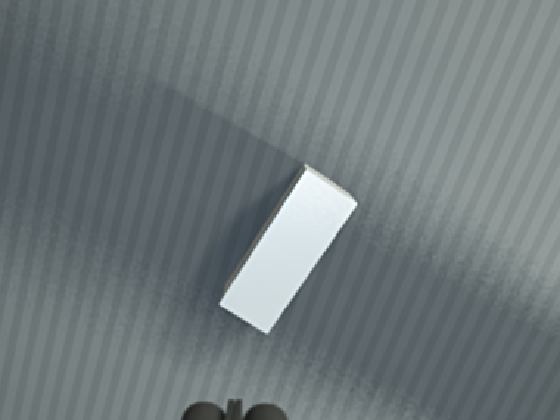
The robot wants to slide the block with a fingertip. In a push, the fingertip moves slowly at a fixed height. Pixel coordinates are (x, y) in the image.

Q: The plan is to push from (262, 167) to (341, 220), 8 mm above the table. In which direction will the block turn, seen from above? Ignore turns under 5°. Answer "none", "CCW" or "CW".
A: CW
